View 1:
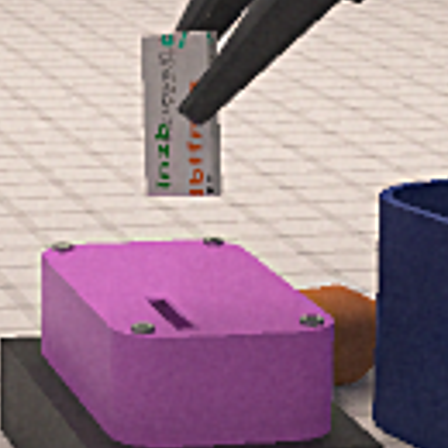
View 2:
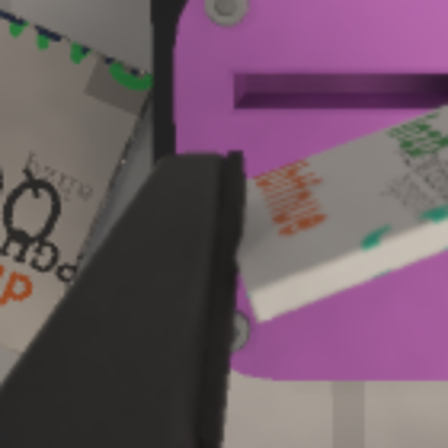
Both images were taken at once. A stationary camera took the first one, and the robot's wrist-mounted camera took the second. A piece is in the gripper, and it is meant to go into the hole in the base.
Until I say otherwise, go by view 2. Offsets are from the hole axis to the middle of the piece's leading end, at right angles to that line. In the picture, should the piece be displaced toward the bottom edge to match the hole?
No
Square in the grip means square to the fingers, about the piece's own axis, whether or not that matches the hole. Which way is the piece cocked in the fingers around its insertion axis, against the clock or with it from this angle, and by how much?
Against the clock, 18.8°
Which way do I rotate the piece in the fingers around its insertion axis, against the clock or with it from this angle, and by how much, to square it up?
With the clock, 18.8°
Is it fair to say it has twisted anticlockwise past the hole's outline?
Yes
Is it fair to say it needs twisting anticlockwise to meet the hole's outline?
No
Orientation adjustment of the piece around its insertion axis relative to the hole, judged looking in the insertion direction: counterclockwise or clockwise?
clockwise
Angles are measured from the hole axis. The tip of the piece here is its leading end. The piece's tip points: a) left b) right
a
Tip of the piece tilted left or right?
Left
